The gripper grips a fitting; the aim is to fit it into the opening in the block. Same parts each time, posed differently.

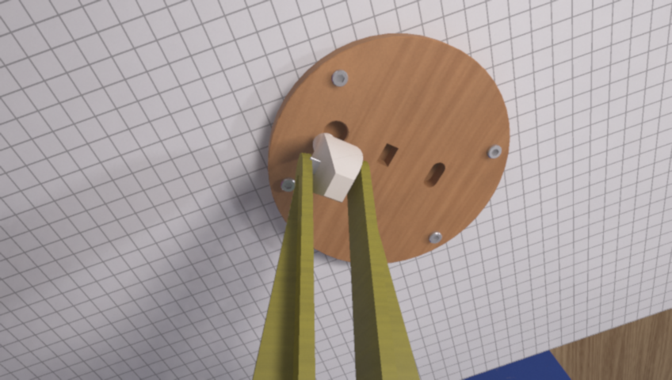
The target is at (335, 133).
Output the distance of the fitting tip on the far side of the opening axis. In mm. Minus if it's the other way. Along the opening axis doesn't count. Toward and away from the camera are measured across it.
0.8
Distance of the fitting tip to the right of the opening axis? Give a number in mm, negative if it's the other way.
-5.6
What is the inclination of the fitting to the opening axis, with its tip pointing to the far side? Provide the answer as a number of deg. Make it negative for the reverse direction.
0

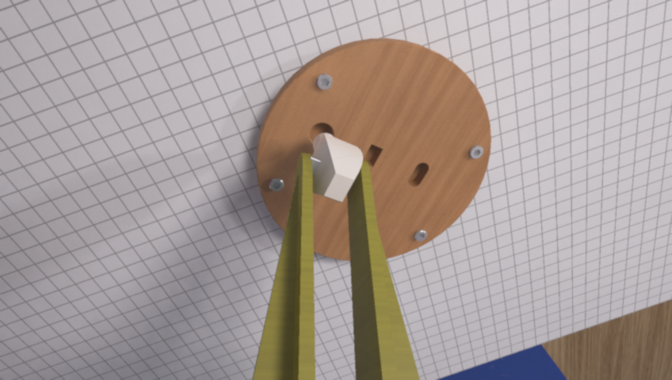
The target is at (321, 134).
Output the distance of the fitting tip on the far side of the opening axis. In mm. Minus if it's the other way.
-0.1
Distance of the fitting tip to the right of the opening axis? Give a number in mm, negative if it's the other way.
-0.1
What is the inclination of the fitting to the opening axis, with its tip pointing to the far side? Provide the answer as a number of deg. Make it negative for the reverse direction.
0

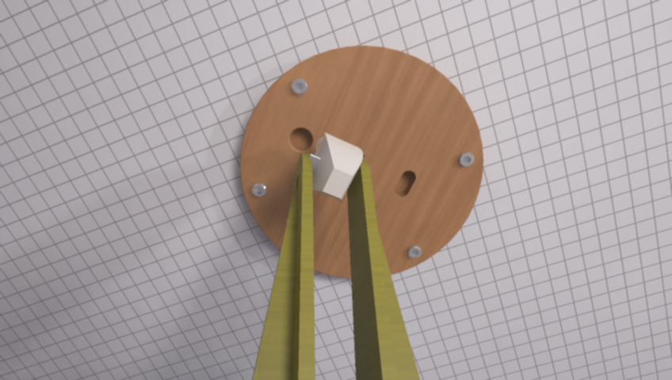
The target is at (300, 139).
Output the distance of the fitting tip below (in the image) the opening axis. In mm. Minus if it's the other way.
0.3
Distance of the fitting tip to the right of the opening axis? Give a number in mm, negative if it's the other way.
11.4
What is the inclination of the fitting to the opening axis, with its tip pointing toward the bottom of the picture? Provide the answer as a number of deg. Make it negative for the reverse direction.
-4

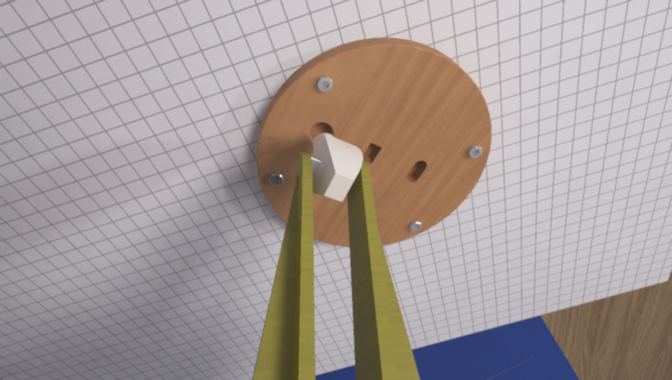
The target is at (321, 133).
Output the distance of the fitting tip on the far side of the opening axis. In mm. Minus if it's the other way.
-1.4
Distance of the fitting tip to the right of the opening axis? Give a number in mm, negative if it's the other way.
0.6
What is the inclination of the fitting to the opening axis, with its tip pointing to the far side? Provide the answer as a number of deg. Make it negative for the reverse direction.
8

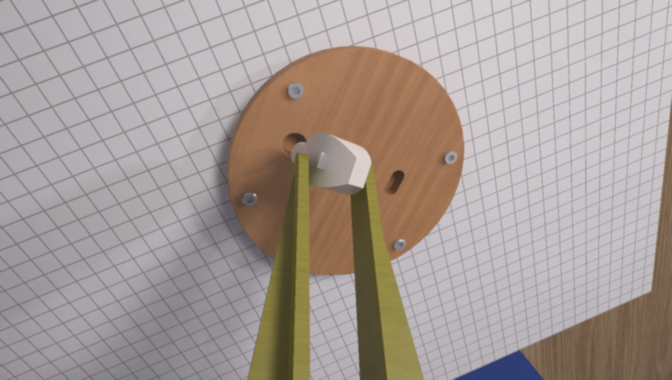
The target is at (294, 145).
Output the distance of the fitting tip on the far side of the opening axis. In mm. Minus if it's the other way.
1.3
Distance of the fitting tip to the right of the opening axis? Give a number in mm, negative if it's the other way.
0.8
